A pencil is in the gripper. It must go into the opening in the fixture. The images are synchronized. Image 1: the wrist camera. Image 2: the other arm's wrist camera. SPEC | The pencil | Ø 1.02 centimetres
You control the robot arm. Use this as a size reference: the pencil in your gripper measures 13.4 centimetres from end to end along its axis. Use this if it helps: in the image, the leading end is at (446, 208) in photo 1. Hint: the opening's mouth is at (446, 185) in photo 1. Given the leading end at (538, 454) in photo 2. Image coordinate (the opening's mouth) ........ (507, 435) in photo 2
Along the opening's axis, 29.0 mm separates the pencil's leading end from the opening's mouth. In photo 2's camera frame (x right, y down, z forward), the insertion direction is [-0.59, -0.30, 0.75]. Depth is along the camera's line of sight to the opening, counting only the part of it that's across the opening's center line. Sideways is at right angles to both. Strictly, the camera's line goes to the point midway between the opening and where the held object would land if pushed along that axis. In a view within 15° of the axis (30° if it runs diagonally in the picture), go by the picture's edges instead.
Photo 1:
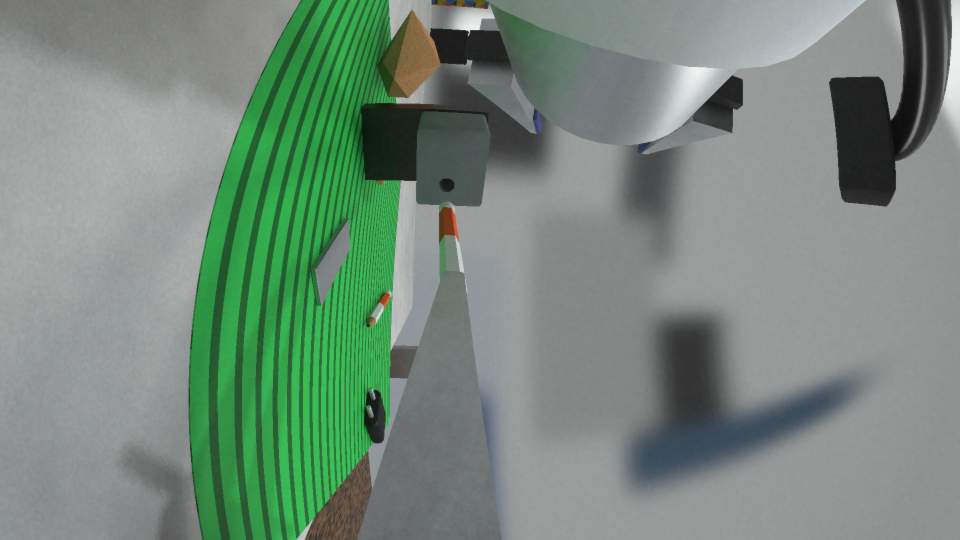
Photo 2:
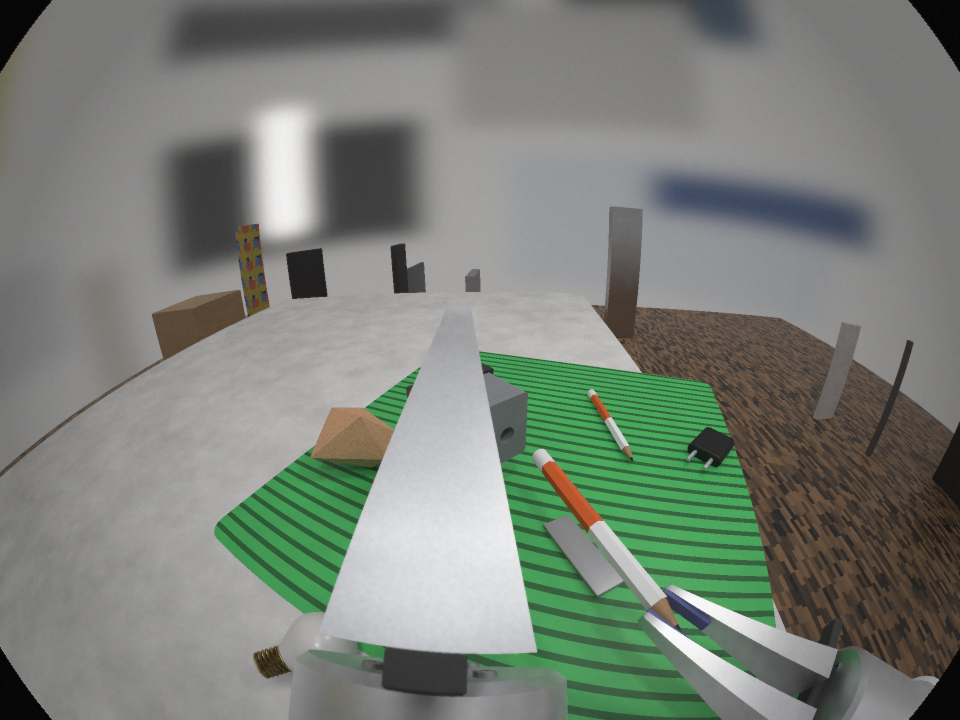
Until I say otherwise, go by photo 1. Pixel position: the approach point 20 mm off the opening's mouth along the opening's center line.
(446, 199)
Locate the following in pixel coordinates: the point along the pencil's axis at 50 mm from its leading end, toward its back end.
(448, 233)
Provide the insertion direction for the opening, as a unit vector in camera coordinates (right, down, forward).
[-0.07, -0.69, 0.72]
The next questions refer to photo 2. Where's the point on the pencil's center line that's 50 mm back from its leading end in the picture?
(580, 507)
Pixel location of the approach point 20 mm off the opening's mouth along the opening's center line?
(527, 448)
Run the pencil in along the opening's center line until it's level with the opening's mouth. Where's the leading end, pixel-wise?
(508, 434)
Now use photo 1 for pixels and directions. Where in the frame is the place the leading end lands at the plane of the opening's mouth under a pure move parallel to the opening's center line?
(446, 186)
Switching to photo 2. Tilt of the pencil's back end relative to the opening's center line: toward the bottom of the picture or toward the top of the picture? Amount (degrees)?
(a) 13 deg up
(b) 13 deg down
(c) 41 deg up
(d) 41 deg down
b
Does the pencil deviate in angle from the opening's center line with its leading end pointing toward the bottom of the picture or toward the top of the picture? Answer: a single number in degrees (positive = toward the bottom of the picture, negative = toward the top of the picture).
-13
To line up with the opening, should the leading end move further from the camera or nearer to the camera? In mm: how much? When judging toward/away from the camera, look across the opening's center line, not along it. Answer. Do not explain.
nearer, 1 mm
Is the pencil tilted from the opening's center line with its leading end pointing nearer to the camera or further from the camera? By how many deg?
further, 13 deg
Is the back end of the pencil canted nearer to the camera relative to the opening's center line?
yes
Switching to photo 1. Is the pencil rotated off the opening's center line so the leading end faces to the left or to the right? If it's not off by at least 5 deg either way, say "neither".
neither
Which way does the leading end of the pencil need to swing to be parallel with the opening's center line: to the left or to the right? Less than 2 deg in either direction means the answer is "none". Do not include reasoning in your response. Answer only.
none
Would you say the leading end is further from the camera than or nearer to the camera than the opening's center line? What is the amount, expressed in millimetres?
further, 1 mm
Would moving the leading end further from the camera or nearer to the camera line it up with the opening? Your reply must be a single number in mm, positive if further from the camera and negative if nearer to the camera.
-1
